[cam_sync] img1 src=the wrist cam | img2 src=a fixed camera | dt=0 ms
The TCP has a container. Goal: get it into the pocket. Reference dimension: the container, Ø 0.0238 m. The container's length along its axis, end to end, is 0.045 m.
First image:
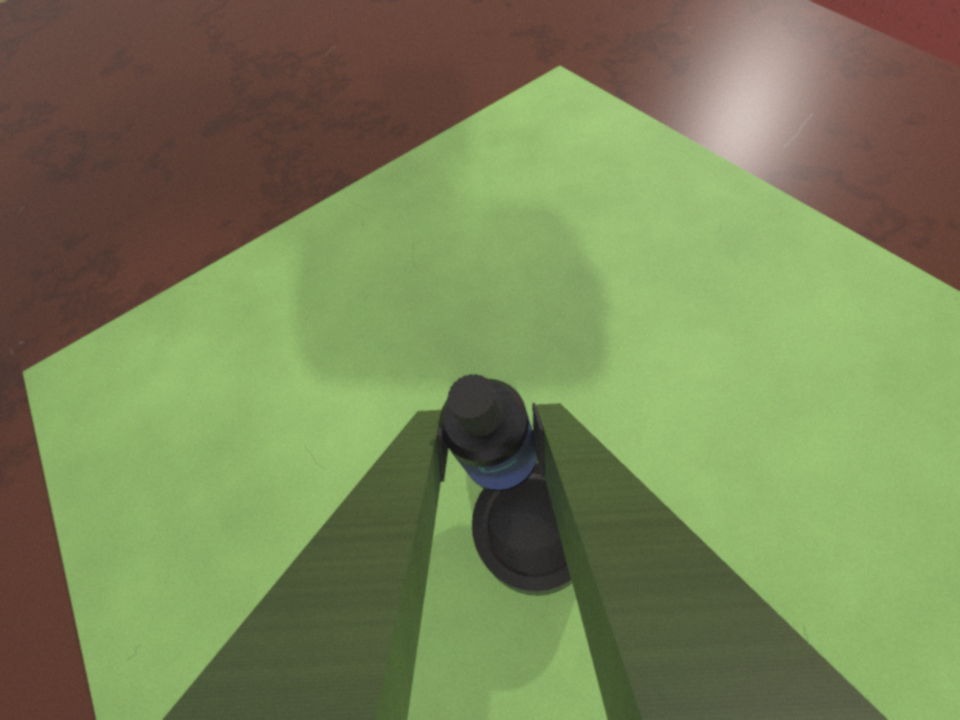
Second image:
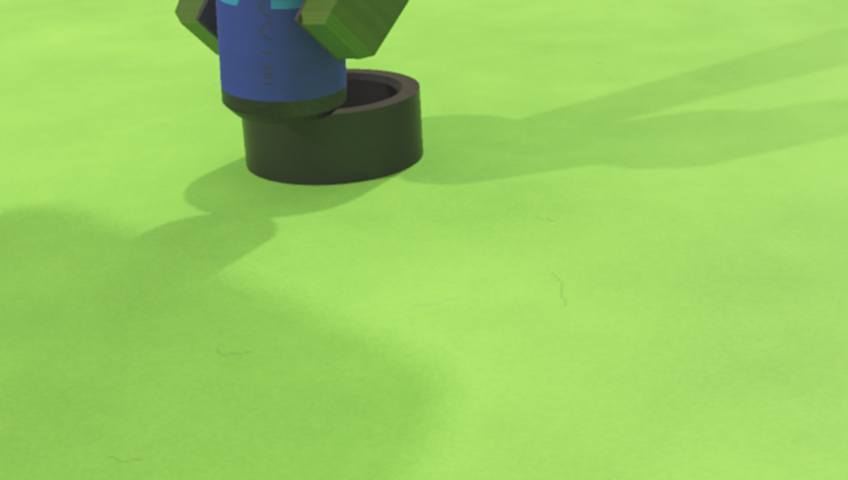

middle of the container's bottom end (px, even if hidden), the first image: (501, 456)
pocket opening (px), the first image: (532, 522)
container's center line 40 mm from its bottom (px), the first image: (475, 404)
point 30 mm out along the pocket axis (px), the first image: (528, 496)
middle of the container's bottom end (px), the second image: (284, 107)
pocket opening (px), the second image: (329, 90)
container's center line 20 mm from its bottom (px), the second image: (281, 5)
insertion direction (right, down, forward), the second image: [0.05, 0.93, 0.36]
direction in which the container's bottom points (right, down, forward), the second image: [-0.01, 0.92, 0.39]
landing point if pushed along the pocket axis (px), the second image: (285, 120)
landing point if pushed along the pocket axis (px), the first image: (502, 458)
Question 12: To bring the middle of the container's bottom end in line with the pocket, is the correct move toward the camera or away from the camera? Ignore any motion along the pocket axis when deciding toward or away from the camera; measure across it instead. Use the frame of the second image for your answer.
away
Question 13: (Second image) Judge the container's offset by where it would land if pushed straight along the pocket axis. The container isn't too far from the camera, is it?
No, it isn't.
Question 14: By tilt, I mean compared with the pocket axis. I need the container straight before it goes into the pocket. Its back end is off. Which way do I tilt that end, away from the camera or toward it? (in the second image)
Away from the camera.
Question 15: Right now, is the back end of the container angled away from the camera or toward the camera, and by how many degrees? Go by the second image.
Toward the camera, 3 degrees
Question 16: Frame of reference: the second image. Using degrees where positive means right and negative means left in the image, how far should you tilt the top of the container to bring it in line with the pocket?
-3°
